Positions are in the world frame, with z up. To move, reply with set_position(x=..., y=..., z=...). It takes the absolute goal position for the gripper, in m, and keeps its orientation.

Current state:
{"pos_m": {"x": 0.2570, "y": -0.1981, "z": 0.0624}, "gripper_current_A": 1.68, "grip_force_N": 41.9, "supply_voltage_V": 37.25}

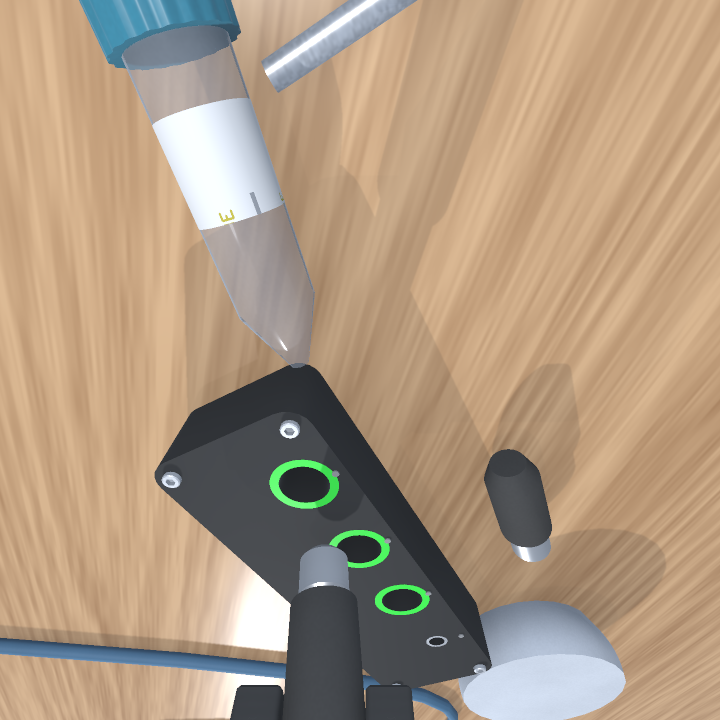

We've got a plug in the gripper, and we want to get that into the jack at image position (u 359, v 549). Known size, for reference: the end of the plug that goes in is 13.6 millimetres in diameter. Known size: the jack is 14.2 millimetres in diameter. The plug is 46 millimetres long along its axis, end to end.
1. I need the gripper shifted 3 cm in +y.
set_position(x=0.2570, y=-0.1681, z=0.0624)

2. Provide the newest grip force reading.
41.9 N

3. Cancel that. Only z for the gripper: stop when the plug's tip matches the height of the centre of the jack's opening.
set_position(x=0.2570, y=-0.1981, z=0.0567)
